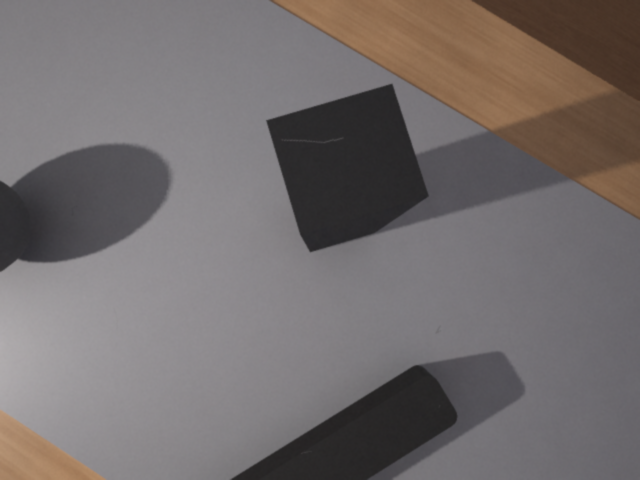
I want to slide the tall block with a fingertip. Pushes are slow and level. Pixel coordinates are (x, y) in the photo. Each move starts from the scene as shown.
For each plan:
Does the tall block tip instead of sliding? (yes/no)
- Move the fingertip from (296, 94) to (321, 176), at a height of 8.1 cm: yes
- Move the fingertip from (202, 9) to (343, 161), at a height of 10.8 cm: yes
